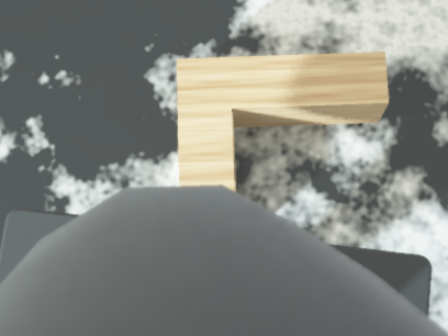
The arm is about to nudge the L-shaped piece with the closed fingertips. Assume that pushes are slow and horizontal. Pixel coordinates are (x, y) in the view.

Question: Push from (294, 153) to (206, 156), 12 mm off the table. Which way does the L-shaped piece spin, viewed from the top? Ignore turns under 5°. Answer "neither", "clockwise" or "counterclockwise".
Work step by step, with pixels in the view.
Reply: In the view, it goes mostly left.
The center of mass is at (253, 125).
The push's line passes below the center of mass.
Pushing left, below the center of mass, turns it clockwise.
Answer: clockwise
